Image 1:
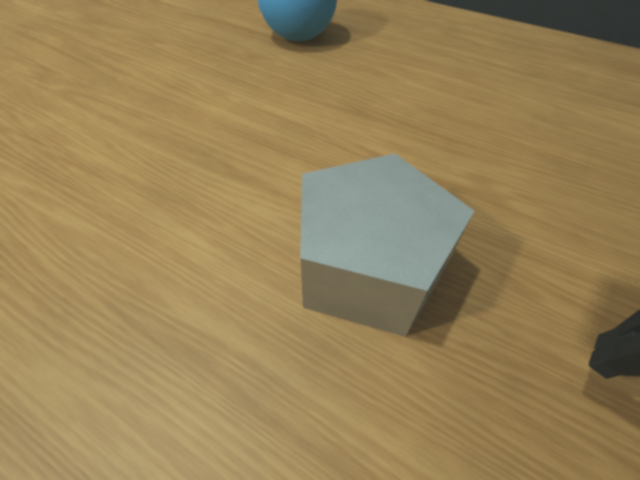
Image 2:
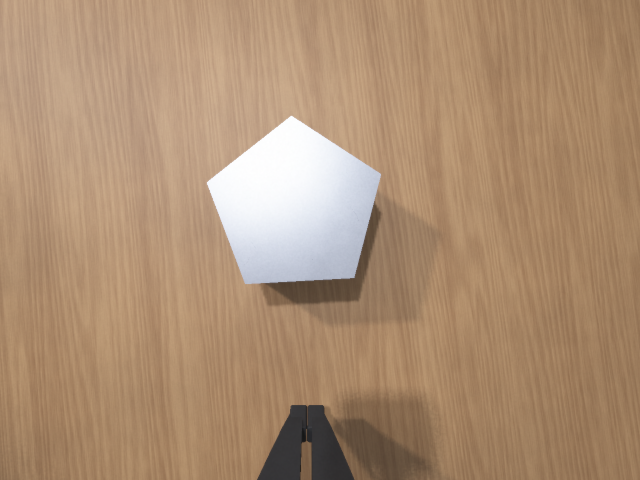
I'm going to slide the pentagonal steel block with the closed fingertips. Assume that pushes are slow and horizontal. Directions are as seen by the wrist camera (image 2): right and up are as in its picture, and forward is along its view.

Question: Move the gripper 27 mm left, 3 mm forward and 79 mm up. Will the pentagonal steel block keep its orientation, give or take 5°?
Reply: No.
